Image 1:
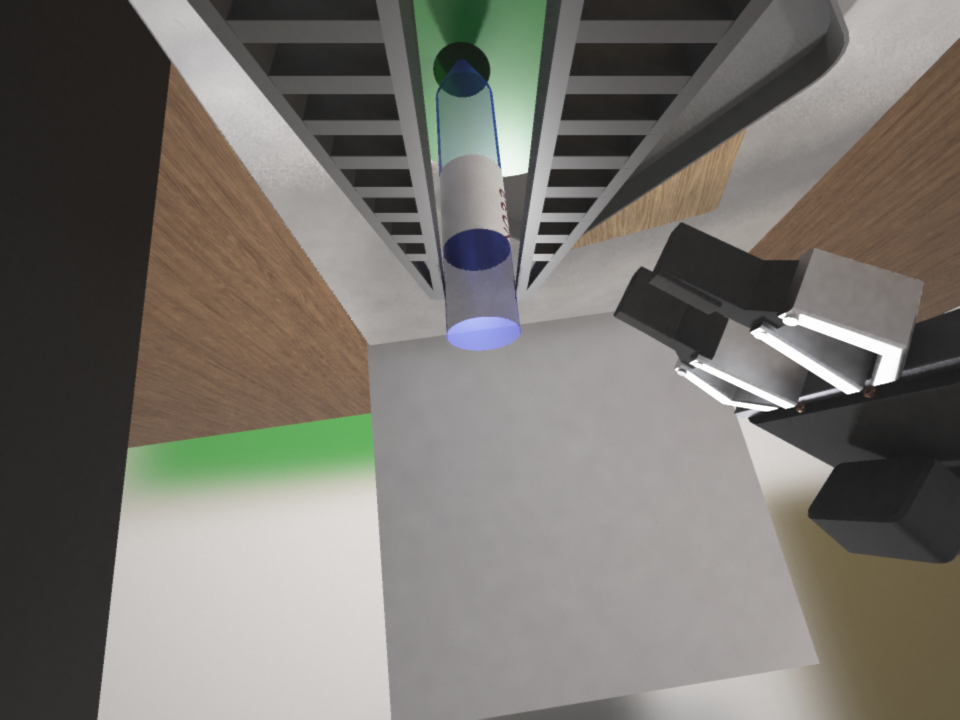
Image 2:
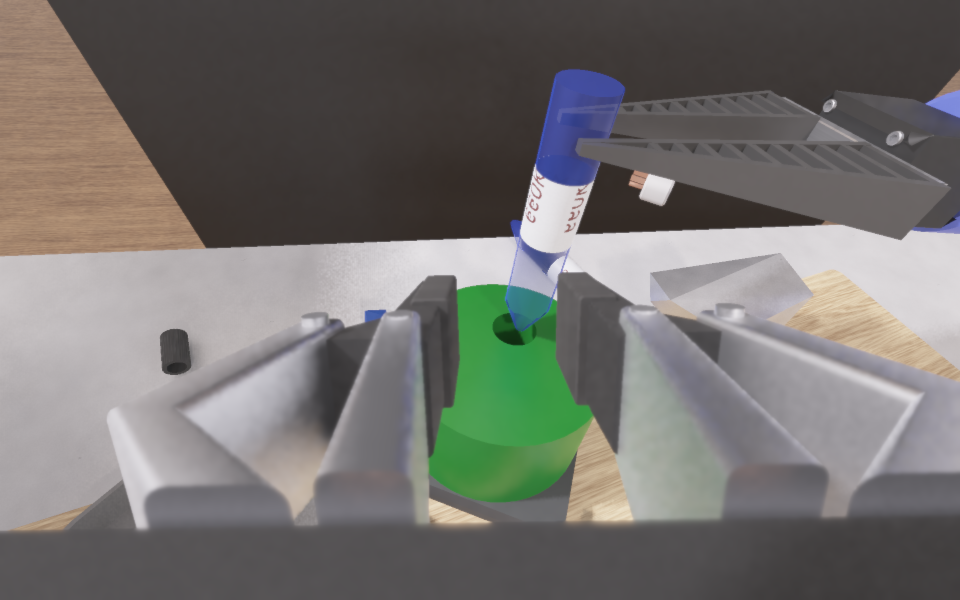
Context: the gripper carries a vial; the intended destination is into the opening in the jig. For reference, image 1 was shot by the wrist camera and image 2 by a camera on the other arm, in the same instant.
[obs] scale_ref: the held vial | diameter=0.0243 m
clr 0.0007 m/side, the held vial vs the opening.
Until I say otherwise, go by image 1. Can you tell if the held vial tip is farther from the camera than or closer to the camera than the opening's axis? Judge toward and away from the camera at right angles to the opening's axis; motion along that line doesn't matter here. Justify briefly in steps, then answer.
Image 1: tip at (461, 66), opening at (461, 71)
Image 2: tip at (520, 327), opening at (514, 328)
Let g be the gap along the axis, d the offset away from image 1's camera, and s the offset to the right in image 1
s ≈ -0.2 mm
In image 1 it looks -2.0 mm out along the axis: 0.57 g + 0.82 d = -2.0
In image 2 it looks 1.6 mm out along the axis: 0.7 g - 0.18 d - 0.69 s = 1.6
Solving: g = 1.2 mm, d = -3.3 mm
So: closer
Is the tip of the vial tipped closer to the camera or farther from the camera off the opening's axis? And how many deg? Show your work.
Tip at (461, 66)
50 mm back along its center line: (468, 148)
If it were straight, that would be at (459, 149)
The difference has a component of 1.3 px closer to the camera
At about 2.04 px/mm, that's 1.3 / 2.04 = 0.6 mm
Its rear end leans asin(0.6 / 50) = 1° that way, so its tip points farther from the camera
So: 1° farther
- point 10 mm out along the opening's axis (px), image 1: (461, 86)
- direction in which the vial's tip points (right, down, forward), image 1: [-0.07, -0.92, 0.39]
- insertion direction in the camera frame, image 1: [0.00, -0.92, 0.39]
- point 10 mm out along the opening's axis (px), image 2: (517, 316)
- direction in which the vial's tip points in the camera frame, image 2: [-0.11, 0.68, 0.72]
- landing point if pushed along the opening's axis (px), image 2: (520, 328)
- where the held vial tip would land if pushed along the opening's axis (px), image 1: (461, 64)
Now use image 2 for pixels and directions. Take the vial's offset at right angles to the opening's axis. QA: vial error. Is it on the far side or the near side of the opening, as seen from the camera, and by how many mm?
Far side, 1.0 mm
